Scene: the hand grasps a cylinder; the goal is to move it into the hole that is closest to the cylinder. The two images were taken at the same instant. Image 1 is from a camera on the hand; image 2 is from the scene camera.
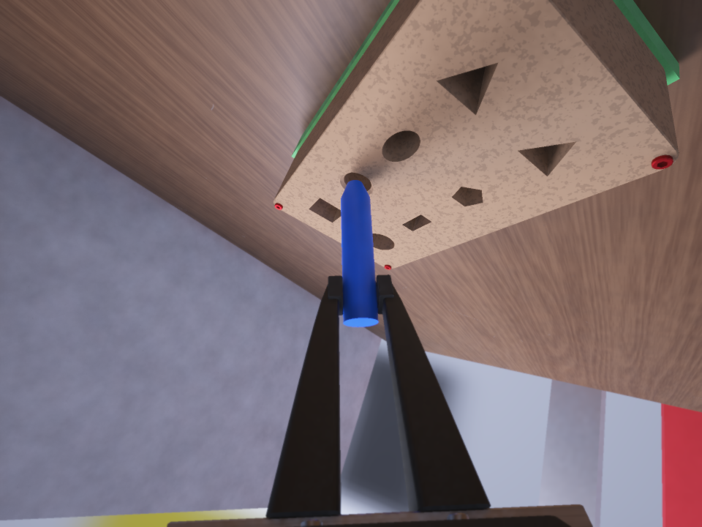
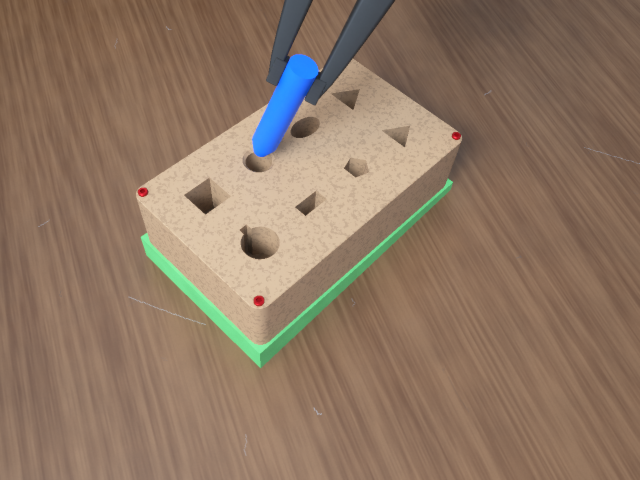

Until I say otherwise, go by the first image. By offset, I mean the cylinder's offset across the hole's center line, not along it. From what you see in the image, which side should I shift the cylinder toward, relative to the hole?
The right
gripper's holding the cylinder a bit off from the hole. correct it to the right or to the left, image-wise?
to the right
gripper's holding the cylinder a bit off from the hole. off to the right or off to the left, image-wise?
to the left
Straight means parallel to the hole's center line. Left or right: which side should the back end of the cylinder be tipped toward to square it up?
Left
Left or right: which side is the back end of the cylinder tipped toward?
Right
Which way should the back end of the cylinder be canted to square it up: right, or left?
It should be canted left.
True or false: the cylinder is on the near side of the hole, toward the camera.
True
